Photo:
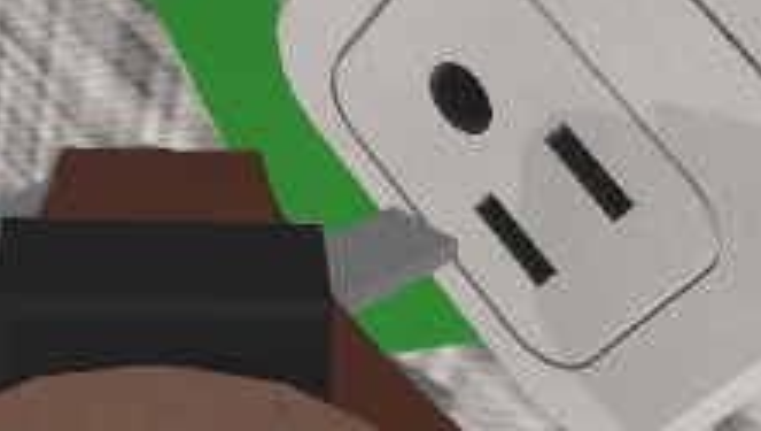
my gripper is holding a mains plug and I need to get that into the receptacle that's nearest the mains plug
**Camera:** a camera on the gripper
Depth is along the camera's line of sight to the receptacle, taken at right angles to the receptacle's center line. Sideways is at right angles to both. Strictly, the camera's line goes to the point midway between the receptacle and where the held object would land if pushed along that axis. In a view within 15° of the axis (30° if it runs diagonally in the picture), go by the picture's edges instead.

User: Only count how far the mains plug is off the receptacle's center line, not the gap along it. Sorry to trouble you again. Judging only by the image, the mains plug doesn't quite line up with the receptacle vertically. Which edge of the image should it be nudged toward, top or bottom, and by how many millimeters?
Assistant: Top, 1.4 mm
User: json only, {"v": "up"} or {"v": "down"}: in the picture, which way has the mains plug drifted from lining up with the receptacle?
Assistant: {"v": "down"}
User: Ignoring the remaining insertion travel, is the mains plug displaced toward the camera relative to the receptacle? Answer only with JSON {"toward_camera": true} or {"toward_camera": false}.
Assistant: {"toward_camera": false}
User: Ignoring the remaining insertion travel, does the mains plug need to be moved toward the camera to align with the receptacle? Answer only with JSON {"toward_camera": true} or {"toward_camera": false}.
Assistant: {"toward_camera": true}
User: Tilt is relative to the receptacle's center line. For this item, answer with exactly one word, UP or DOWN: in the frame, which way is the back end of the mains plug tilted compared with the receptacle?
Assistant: UP
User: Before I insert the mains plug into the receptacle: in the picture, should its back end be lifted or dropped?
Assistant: Dropped
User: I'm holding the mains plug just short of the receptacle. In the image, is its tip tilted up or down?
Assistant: Down
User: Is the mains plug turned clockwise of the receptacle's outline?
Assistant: No.
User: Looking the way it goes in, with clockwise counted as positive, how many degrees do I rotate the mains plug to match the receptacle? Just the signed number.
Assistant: +37.4
